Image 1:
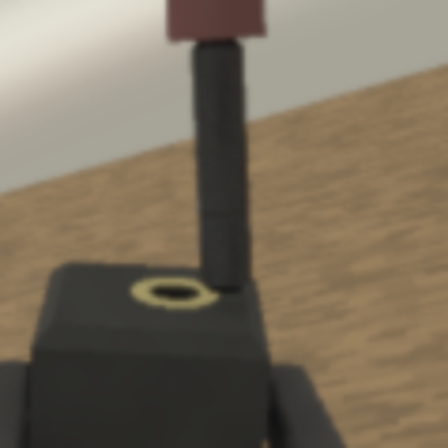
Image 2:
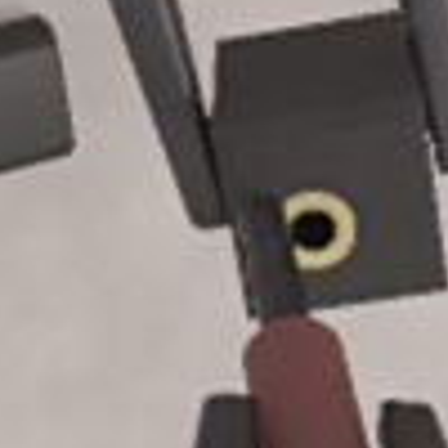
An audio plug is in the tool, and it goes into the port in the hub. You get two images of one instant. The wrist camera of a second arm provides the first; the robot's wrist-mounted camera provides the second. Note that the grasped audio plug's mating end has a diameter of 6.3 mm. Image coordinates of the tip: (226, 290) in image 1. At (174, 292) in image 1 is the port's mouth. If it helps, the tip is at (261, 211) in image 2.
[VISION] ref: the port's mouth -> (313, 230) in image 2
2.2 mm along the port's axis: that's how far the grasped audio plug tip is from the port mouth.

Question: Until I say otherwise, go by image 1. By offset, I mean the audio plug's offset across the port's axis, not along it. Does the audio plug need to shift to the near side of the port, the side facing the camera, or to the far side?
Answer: far

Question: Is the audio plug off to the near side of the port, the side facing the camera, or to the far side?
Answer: near

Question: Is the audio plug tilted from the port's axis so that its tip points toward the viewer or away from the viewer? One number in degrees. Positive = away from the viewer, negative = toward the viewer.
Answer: -10.0

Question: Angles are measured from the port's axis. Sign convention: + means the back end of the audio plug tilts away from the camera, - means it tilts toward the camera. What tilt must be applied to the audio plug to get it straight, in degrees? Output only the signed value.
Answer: -10.0
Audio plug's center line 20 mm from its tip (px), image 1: (220, 124)
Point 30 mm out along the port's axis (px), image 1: (185, 52)
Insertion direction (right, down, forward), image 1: [-0.01, 0.96, 0.27]
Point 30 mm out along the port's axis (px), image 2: (323, 342)
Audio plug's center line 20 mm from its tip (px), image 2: (281, 304)
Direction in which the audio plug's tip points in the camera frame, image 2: [-0.08, -0.54, 0.84]
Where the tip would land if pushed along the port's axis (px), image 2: (261, 204)
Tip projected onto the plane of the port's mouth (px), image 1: (225, 308)
